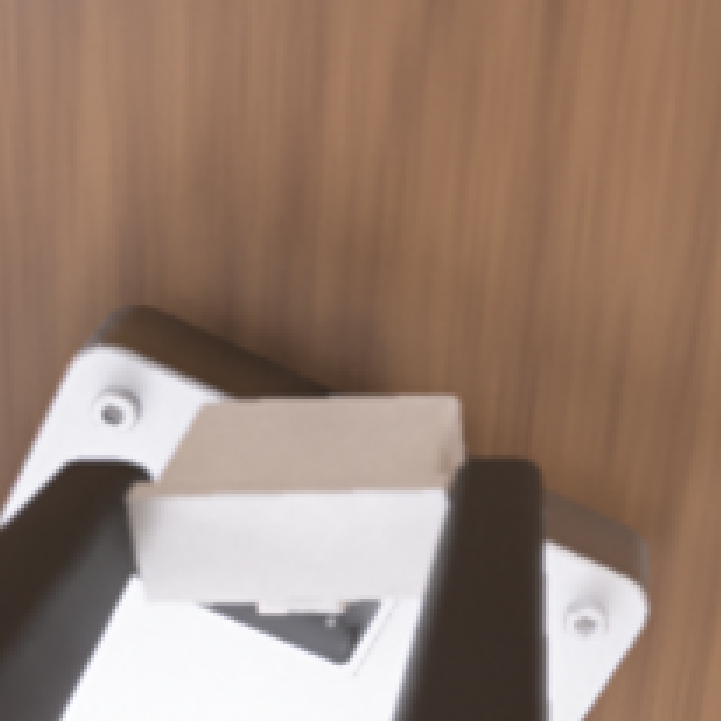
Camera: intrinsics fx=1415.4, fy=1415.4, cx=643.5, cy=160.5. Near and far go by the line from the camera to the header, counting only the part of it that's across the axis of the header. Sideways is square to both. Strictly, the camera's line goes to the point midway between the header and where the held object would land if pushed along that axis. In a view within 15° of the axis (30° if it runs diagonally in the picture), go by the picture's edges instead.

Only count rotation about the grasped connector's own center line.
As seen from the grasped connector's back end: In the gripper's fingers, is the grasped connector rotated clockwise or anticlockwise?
anticlockwise

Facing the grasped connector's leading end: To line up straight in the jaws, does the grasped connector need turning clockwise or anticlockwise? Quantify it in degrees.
2° anticlockwise
